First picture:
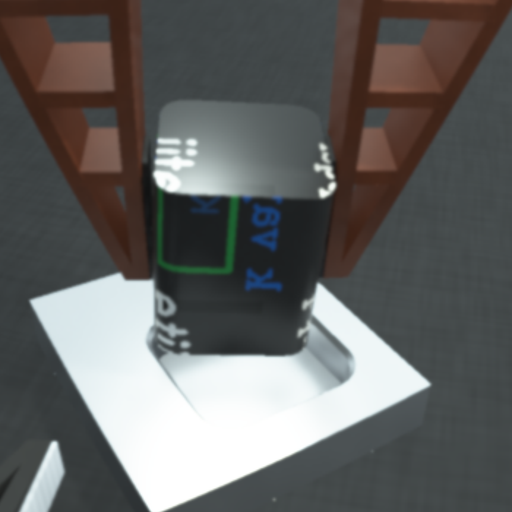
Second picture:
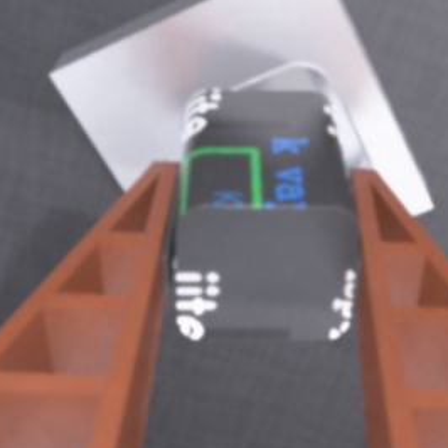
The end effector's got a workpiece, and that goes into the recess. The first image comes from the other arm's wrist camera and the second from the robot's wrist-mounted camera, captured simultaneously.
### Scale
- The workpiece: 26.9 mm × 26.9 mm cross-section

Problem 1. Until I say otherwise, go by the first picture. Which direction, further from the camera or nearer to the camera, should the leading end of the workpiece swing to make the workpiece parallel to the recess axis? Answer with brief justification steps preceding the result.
Leading end at (229, 301)
30 mm back along its center line: (241, 165)
If it were straight, that would be at (230, 156)
The difference has a component of 8.1 px nearer to the camera
At about 3.0 px/mm, that's 8.1 / 3.0 = 2.7 mm
Its rear end leans asin(2.7 / 30) = 5° that way, so its leading end points further from the camera
Answer: nearer

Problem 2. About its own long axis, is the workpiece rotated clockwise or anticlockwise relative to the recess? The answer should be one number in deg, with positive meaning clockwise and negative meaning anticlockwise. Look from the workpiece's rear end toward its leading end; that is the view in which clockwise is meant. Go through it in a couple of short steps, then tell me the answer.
Across its leading end, its midline runs from (155, 299) to (302, 303)
Matched to the recess, that would run from (162, 324) to (291, 280)
So it's rolled about 28° clockwise
Answer: 28

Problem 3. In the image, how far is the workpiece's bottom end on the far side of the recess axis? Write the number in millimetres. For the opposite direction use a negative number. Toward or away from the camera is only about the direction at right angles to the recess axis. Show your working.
The first picture: leading end at (229, 301), recess at (249, 350)
The second picture: leading end at (259, 153), recess at (277, 153)
Let g be the gap along the axis, d the offset away from the first picture's camera, and s the offset to the right in the first picture
s ≈ -3.6 mm
In the first picture it looks 8.9 mm out along the axis: 0.74 g + 0.68 d + 0.01 s = 8.9
In the second picture it looks 0.1 mm out along the axis: 0.47 g - 0.88 d + 0.07 s = 0.1
Solving: g = 8.3 mm, d = 4.1 mm
Answer: 4.1

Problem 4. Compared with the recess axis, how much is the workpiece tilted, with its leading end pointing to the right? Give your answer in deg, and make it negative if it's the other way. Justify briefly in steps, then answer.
Leading end at (229, 301)
30 mm back along its center line: (241, 165)
If it were straight, that would be at (230, 156)
The difference has a component of 11.3 px to the right
At about 6.24 px/mm, that's 11.3 / 6.24 = 1.8 mm
Its rear end leans asin(1.8 / 30) = 3° that way, so its leading end points to the left
Answer: -3

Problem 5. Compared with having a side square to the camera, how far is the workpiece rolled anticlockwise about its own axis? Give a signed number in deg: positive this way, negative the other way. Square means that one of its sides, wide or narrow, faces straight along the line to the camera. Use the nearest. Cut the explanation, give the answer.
5
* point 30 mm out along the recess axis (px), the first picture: (251, 214)
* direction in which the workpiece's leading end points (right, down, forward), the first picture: [-0.12, 0.83, 0.54]
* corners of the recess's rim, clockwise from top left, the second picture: (172, 120), (316, 56), (378, 185), (242, 238)
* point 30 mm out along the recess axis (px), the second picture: (276, 238)
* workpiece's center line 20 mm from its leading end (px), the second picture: (262, 220)
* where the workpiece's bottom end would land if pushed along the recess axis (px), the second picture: (260, 133)
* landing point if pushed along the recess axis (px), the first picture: (229, 335)

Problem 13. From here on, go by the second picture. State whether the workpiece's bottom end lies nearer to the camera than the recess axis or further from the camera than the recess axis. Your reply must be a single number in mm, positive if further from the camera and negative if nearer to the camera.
-4.2

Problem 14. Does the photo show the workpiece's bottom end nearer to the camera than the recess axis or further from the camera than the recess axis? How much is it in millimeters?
4.2 mm nearer
